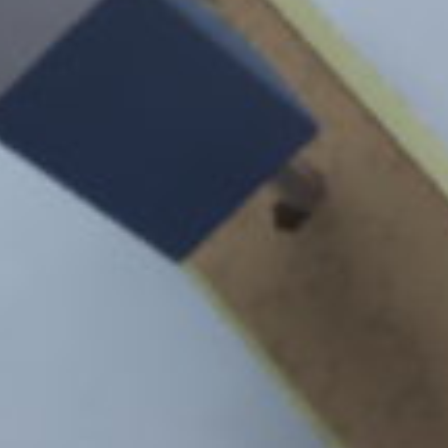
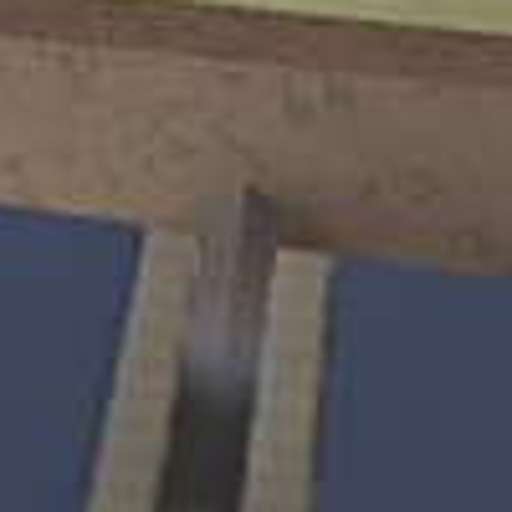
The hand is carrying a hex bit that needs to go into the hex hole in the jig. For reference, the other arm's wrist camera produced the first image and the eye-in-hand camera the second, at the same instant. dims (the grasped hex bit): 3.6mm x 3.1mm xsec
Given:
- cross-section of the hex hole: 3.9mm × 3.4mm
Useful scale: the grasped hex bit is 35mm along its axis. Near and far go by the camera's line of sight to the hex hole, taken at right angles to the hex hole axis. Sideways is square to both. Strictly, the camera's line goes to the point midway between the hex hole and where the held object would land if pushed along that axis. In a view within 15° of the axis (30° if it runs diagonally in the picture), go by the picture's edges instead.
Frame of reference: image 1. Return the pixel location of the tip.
(310, 192)

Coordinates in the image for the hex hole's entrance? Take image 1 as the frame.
(292, 211)

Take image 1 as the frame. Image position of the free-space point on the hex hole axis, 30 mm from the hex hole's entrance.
(75, 37)

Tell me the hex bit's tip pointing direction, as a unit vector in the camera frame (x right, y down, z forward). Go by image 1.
[0.43, 0.27, 0.86]

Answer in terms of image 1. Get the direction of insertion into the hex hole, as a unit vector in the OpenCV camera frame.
[0.43, 0.27, 0.86]

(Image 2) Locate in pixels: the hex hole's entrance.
(236, 255)

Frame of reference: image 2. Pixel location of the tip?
(242, 217)

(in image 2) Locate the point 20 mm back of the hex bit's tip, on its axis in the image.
(217, 384)

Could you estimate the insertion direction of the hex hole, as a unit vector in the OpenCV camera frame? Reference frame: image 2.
[0.09, -0.36, 0.93]

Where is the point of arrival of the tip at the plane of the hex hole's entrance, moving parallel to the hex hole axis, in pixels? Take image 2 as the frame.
(242, 216)

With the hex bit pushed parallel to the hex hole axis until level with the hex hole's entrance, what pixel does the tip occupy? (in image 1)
(311, 193)

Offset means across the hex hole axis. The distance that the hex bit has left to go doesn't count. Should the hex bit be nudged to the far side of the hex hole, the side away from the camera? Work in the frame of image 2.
Yes

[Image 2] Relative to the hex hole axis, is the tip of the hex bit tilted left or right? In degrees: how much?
0 degrees

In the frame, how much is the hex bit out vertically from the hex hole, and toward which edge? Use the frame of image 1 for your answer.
2 mm, toward the top edge
